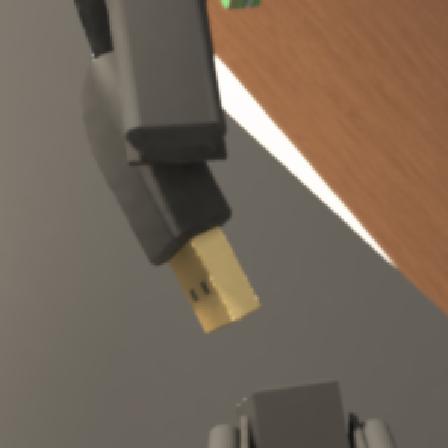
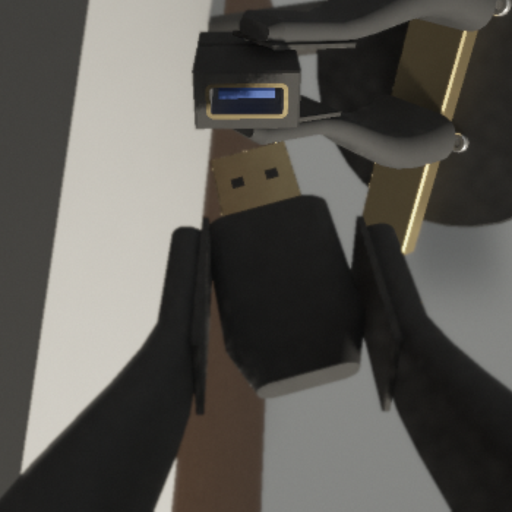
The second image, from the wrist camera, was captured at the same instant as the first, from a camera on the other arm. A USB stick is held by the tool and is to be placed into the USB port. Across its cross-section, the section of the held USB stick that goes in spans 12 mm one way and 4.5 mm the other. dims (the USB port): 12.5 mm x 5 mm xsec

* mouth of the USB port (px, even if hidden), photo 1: (281, 392)
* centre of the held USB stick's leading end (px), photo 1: (232, 321)
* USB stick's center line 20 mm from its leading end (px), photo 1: (162, 189)
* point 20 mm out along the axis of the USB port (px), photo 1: (258, 253)
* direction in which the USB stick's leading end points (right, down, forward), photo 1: [0.46, 0.88, 0.11]
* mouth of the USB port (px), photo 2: (247, 101)
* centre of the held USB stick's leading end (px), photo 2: (249, 158)
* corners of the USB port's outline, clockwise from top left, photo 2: (209, 88), (284, 87), (283, 114), (210, 115)
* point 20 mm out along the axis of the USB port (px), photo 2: (248, 159)
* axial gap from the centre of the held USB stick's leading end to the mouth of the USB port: 10.6 mm
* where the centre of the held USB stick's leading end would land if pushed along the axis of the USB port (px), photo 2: (248, 128)
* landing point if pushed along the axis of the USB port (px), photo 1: (244, 397)

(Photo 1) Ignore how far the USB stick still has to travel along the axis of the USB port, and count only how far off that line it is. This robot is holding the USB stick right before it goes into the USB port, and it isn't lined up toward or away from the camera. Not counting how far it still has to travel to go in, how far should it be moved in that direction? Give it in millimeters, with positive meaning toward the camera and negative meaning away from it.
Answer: -1.1 mm

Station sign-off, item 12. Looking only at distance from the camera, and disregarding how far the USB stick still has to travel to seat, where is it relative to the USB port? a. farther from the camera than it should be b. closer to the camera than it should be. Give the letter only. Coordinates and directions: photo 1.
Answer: b

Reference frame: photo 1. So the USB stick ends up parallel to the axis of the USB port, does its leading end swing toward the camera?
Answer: yes

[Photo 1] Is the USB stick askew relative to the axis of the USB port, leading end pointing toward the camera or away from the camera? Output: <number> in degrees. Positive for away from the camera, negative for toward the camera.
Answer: 15

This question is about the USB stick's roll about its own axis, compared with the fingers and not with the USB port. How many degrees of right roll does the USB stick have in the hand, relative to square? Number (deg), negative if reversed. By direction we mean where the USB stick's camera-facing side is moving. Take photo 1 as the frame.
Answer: 10

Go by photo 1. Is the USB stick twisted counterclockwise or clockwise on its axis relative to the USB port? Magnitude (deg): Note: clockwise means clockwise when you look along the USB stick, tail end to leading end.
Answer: 12° counterclockwise

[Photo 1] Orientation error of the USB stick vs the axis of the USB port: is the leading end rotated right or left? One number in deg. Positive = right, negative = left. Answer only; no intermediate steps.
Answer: 19

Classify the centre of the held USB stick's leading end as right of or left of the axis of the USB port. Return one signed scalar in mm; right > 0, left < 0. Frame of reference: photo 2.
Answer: 0.1

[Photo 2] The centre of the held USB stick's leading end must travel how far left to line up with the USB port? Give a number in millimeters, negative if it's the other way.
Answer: 0.1

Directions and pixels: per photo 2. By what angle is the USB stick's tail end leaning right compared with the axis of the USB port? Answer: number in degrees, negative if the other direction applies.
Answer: 10
